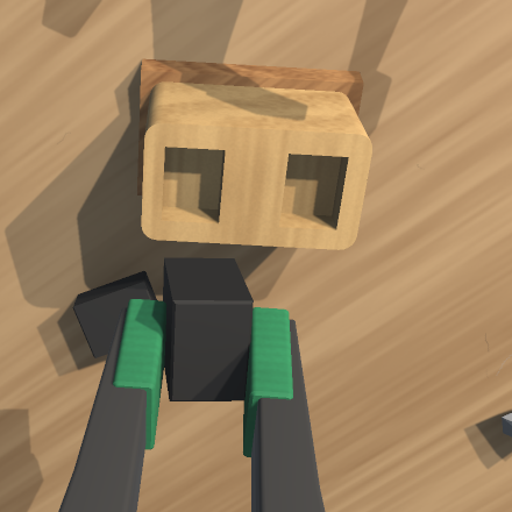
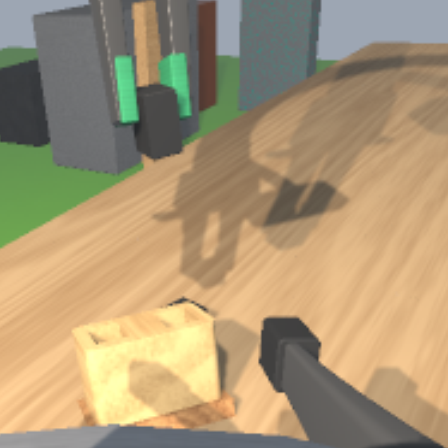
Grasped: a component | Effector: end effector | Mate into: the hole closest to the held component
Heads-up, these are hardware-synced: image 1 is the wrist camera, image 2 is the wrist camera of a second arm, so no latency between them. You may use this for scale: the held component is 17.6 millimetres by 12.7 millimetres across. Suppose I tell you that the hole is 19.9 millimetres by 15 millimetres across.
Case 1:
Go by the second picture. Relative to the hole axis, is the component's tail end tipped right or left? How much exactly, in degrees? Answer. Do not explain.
left, 1°

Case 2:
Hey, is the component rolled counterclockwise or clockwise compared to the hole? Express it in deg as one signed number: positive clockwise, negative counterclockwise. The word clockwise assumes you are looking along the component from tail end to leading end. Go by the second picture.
-1

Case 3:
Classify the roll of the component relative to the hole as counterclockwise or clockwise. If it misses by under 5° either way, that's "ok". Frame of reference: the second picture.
ok

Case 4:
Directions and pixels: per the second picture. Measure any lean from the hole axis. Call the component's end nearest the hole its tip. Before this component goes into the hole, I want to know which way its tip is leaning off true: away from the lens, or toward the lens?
Away from the lens

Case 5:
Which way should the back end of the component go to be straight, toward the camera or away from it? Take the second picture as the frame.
Away from the camera, by 11°.

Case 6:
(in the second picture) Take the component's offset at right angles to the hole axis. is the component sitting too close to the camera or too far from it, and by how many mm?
too close to the camera, 5 mm

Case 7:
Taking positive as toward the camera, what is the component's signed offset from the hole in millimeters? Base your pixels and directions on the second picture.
+5 mm

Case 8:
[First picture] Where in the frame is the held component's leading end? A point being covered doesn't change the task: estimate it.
(197, 303)

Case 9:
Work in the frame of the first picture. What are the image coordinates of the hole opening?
(192, 186)

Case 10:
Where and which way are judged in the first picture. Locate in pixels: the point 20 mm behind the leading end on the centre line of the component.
(208, 345)

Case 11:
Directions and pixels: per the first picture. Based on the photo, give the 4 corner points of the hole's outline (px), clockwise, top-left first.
(165, 146), (225, 150), (218, 223), (161, 220)

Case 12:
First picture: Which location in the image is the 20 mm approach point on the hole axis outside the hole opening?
(192, 219)

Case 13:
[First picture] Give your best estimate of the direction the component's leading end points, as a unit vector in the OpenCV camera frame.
[-0.07, -0.40, 0.92]

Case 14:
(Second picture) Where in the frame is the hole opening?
(175, 316)

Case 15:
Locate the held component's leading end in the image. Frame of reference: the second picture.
(159, 152)

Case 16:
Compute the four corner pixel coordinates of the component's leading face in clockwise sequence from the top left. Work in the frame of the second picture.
(138, 151), (165, 144), (182, 152), (153, 160)

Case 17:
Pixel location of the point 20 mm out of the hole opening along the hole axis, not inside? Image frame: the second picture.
(170, 271)

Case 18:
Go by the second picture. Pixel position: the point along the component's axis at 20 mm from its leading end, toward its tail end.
(152, 97)

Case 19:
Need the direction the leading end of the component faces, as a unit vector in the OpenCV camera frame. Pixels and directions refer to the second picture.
[0.14, 0.84, 0.53]

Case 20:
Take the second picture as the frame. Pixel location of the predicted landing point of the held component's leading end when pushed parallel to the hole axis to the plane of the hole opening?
(179, 320)

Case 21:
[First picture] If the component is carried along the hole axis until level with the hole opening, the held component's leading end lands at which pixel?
(194, 166)

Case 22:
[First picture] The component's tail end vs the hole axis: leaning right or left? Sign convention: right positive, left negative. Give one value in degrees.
+5

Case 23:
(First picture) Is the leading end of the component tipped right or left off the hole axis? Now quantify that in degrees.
left, 5°

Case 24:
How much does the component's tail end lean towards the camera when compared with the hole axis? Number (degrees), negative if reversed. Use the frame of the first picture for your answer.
+9

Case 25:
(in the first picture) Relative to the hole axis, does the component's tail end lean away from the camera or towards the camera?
towards
